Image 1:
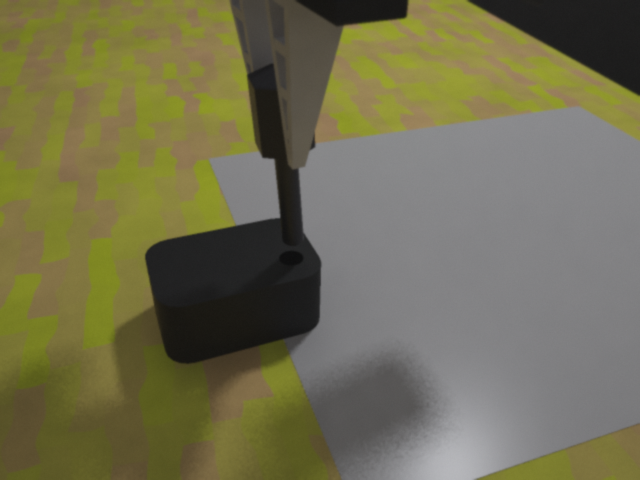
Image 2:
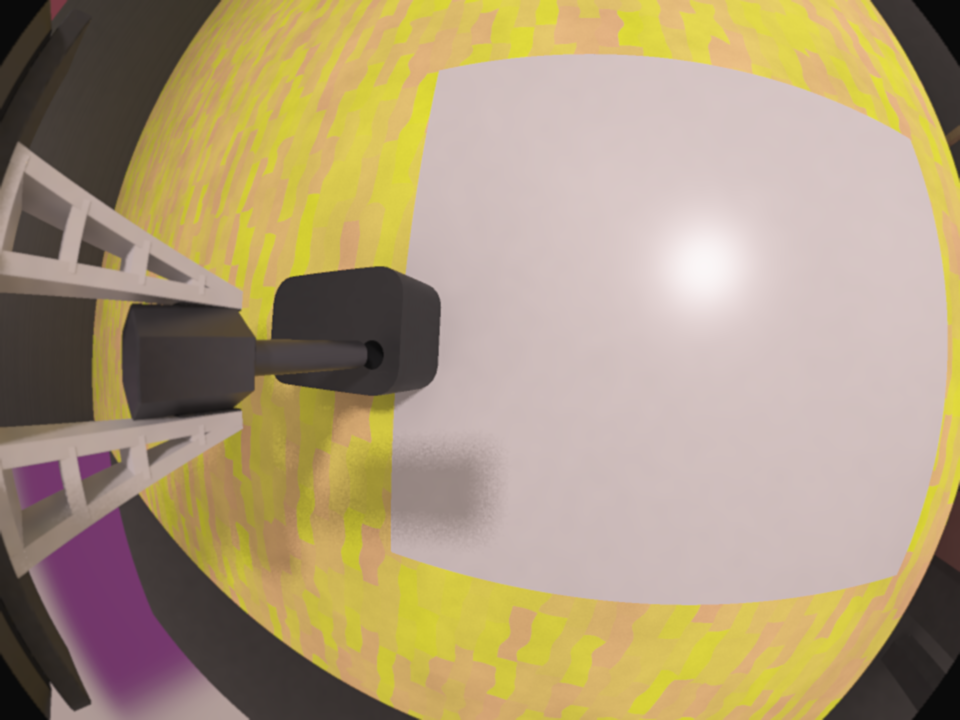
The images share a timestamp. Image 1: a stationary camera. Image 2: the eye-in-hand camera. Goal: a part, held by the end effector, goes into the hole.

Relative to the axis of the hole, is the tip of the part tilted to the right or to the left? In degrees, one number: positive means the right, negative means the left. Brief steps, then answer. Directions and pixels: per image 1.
Tip at [293, 240]
50 mm back along its center line: [284, 139]
If it were straight, that would be at [292, 135]
The difference has a component of 8.0 px to the left
At about 2.62 px/mm, that's 8.0 / 2.62 = 3.1 mm
Its rear end leans asin(3.1 / 50) = 4° that way, so its tip points to the right
Answer: 4
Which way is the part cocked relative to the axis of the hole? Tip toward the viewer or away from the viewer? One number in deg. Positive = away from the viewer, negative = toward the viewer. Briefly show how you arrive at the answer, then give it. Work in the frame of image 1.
If it were straight, the part would be seen about 54° from end-on
It's seen about 51° from end-on
Its rear end leans 54 - 51 = 3° toward the viewer, so its tip points away from the viewer
Answer: 3
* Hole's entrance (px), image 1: [291, 258]
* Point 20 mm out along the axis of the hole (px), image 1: [290, 220]
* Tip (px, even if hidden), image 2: [358, 354]
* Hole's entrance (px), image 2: [371, 354]
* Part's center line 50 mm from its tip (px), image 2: [226, 359]
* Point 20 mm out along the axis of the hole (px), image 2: [335, 354]
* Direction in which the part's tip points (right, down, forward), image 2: [0.38, -0.03, 0.92]
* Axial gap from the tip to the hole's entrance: 9.2 mm
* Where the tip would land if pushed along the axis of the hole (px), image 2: [374, 354]
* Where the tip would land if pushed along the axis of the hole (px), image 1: [293, 257]
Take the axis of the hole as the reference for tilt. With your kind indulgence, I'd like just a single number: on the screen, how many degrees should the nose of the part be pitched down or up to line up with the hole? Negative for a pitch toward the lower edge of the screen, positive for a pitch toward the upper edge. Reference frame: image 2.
-2°
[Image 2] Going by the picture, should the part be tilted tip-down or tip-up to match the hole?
tip-down
